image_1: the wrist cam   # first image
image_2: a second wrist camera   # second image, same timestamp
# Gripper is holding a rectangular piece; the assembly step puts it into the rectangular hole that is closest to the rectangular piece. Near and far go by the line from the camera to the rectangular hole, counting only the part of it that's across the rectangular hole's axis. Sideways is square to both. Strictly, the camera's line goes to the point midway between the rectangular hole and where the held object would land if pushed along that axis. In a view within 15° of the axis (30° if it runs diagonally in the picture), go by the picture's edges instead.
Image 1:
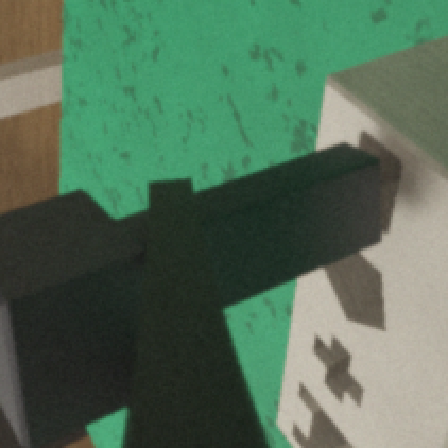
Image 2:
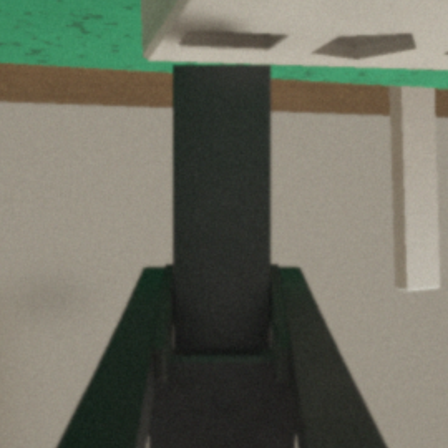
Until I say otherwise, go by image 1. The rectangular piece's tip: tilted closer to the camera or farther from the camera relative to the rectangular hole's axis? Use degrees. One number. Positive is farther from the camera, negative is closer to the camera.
1
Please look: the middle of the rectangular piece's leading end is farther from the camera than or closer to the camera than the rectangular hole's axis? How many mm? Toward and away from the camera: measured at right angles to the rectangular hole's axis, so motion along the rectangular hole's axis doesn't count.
5.1 mm closer
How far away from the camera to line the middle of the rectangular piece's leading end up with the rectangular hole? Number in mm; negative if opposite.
5.1
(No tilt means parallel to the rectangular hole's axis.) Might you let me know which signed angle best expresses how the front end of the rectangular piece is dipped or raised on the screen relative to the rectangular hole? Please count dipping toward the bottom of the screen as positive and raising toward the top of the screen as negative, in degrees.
+2°
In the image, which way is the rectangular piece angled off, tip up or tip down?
Tip down
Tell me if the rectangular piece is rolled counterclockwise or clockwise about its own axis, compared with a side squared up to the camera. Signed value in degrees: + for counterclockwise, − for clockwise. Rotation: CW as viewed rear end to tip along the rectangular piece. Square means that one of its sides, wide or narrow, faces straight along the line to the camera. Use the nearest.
-35
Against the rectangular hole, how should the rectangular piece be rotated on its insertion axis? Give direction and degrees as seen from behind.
Clockwise 16°
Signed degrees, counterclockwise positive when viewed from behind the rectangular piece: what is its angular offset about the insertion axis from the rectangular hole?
+16
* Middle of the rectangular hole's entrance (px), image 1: [373, 182]
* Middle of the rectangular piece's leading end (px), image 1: [362, 191]
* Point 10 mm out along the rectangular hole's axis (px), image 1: [339, 196]
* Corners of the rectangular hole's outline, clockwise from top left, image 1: [360, 127], [402, 162], [386, 236], [347, 199]
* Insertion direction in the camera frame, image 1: [0.85, -0.23, 0.47]
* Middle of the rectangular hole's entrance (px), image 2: [231, 41]
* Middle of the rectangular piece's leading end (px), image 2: [221, 70]
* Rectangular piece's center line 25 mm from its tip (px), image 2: [221, 187]
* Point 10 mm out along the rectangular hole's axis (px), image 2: [232, 86]
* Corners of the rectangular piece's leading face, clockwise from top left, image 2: [172, 64], [271, 64], [267, 76], [176, 76]
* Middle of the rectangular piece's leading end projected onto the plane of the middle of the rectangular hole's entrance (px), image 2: [220, 36]
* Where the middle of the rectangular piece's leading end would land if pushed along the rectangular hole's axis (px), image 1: [387, 180]
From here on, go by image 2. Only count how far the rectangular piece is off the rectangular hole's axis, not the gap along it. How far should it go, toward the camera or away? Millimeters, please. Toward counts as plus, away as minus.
-4.7 mm
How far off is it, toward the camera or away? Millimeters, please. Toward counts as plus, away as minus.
+4.7 mm
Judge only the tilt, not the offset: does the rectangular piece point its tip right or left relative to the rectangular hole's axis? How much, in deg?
2 degrees right
